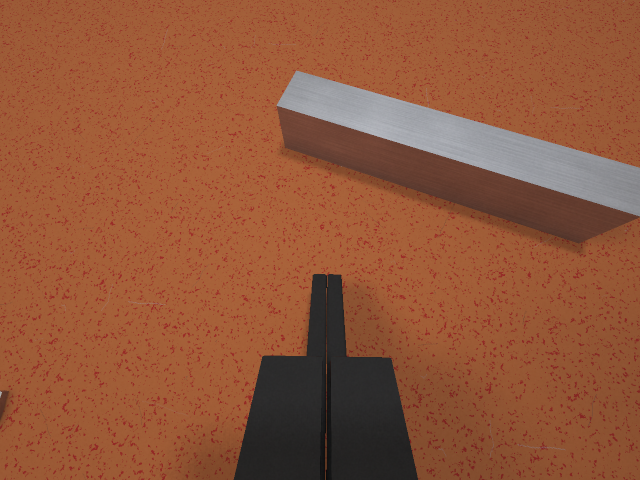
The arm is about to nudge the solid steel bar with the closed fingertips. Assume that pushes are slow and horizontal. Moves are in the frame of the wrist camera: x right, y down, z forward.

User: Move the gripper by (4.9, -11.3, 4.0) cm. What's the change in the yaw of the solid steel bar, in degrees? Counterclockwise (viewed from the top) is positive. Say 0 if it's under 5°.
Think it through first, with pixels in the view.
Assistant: The push goes from (326, 295) to (413, 77).
In the view, it goes mostly up.
The center of mass is at (437, 156). Projected to the push's height, it's at (432, 163).
The push's line passes left of the center of mass.
Pushing up, left of the center of mass, turns it clockwise.
Answer: -46
